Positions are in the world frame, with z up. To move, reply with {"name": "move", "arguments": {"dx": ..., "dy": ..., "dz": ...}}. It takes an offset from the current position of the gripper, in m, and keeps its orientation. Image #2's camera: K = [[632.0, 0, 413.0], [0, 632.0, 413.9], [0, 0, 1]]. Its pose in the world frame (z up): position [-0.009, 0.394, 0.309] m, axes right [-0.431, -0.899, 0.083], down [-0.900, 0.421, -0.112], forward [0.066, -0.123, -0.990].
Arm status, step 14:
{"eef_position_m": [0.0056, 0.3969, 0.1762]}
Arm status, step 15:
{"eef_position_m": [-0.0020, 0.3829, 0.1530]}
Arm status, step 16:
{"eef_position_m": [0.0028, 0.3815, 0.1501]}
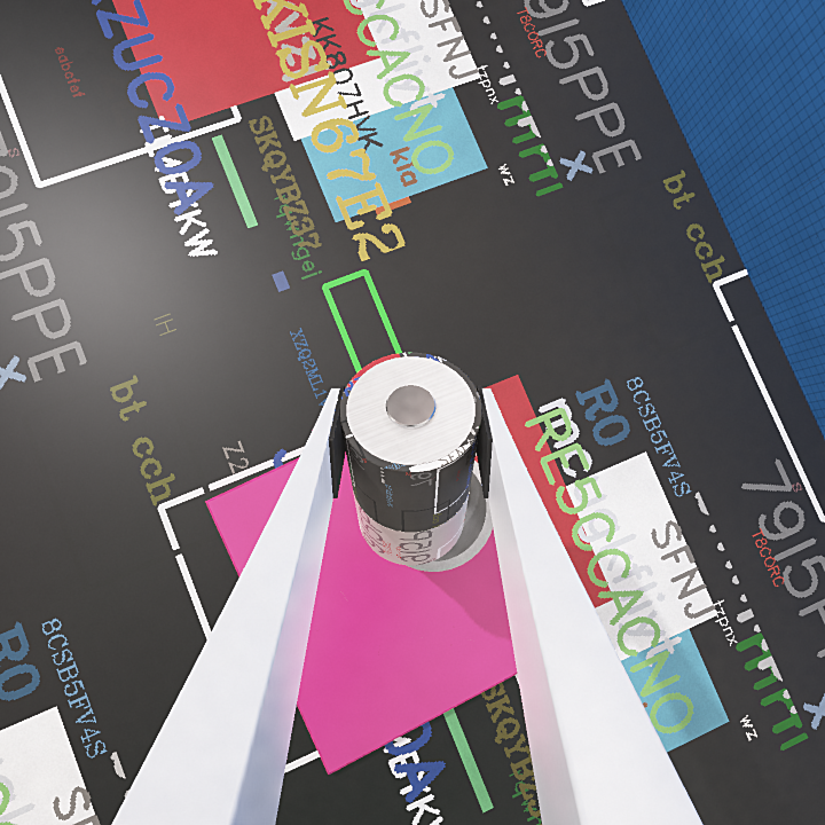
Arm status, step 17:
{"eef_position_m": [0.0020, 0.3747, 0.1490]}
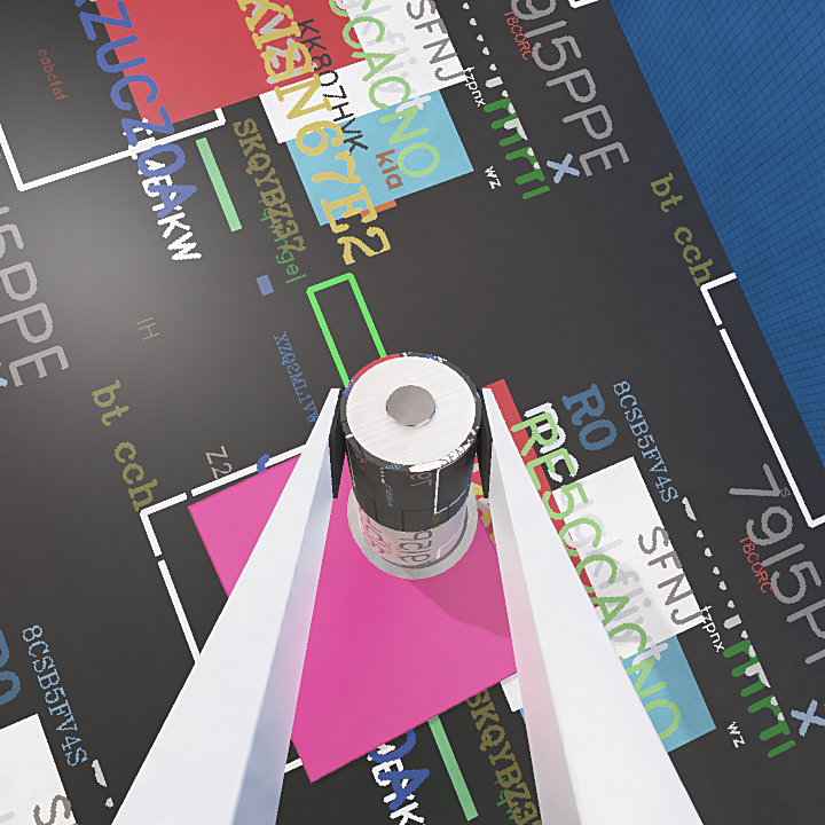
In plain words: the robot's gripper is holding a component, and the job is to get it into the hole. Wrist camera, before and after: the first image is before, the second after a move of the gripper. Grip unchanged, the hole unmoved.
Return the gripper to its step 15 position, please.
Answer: {"name": "move", "arguments": {"dx": -0.0040, "dy": 0.0082, "dz": 0.0040}}
